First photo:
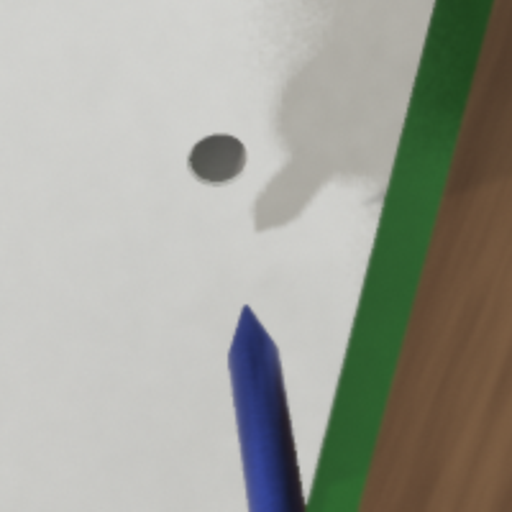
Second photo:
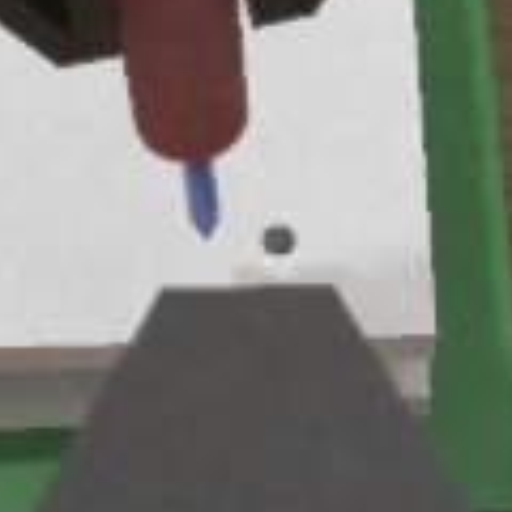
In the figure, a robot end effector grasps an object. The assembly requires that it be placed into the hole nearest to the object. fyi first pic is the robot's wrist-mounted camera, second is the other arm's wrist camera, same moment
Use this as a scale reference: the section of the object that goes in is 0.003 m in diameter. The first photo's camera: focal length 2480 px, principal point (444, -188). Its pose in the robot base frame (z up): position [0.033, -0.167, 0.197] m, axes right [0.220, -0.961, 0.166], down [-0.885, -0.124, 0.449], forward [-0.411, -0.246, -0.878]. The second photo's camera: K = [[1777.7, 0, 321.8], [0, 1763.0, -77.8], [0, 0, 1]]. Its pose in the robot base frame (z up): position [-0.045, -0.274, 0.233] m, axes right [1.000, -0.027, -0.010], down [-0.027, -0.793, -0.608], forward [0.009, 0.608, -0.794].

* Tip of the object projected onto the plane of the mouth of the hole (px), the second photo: (210, 263)
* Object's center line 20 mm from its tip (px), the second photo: (193, 131)
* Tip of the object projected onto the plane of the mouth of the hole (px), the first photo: (237, 254)
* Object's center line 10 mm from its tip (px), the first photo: (263, 421)
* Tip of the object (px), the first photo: (245, 307)
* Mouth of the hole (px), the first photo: (219, 159)
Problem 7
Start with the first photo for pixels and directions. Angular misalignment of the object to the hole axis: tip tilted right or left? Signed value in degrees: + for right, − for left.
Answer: 0.0
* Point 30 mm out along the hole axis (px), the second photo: (268, 76)
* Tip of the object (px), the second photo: (207, 239)
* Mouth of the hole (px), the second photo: (278, 239)
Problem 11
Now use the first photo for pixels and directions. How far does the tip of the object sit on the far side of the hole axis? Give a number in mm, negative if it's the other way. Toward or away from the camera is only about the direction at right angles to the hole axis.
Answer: 7.1
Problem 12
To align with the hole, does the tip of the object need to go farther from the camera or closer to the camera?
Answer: Closer
